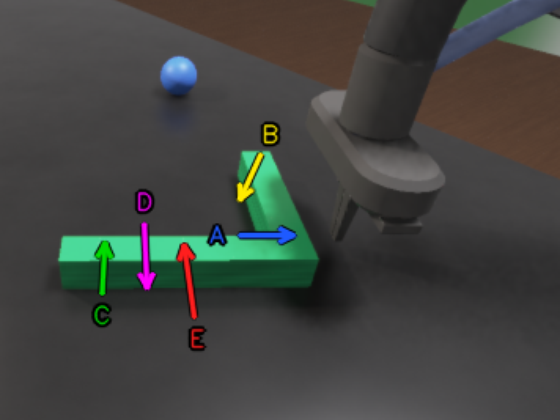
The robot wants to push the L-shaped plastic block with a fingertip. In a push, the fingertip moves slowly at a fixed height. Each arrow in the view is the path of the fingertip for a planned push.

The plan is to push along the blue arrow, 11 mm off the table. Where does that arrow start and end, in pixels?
From (240, 235) to (293, 235)

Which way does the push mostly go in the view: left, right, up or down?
right

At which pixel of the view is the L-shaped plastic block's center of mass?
(224, 234)

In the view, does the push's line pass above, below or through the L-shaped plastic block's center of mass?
Through it

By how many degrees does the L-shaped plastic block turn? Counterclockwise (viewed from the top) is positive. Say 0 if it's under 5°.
0
